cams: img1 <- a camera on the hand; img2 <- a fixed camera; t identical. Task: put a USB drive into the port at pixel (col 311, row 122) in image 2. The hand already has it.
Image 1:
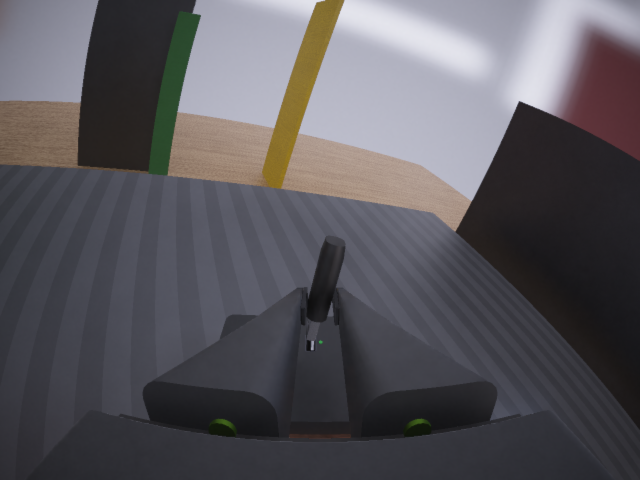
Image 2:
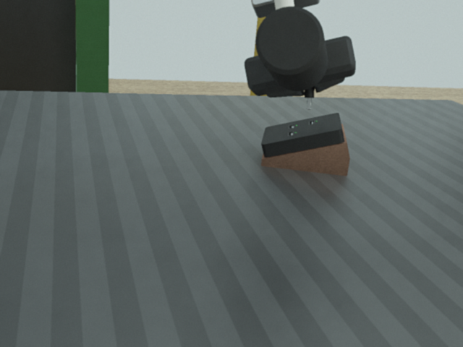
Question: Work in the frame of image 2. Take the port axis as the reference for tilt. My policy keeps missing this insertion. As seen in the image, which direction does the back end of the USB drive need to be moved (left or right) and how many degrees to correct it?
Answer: Left, 14 degrees
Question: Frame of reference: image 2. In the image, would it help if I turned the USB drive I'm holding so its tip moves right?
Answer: Yes
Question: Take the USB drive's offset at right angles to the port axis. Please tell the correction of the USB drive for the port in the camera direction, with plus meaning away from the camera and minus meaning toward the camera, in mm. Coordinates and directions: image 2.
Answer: +9 mm
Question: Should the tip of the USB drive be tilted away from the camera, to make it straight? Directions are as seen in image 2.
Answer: Yes
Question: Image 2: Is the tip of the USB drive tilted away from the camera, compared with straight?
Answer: No
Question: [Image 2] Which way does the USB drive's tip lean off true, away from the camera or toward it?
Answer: Toward
